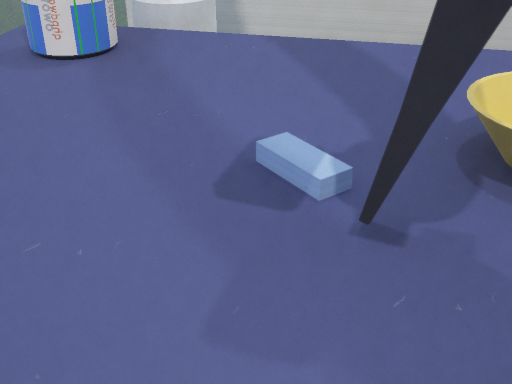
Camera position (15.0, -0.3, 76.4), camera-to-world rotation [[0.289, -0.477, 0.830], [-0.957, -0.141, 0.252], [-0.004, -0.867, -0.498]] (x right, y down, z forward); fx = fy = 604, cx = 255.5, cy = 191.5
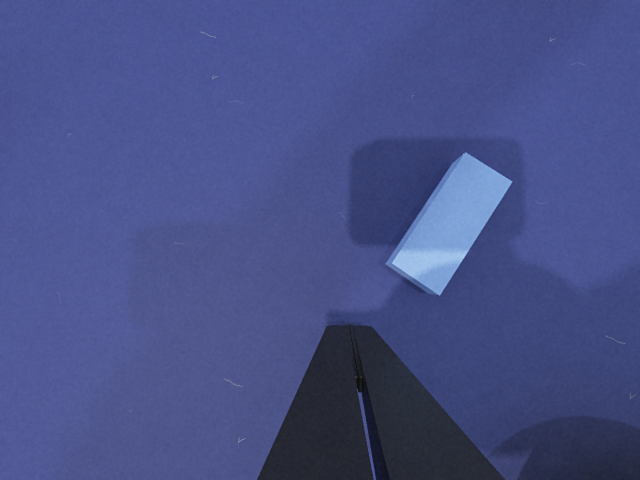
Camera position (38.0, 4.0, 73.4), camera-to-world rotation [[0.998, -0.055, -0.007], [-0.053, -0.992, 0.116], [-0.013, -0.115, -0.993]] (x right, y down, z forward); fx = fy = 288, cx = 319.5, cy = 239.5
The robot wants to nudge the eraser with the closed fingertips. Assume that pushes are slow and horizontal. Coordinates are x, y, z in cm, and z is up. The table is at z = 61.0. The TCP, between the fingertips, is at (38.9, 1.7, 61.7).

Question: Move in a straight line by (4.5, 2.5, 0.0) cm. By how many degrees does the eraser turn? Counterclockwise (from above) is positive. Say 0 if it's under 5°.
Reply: 29

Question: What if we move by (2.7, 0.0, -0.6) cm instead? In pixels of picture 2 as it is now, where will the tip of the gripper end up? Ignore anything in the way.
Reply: (413, 324)
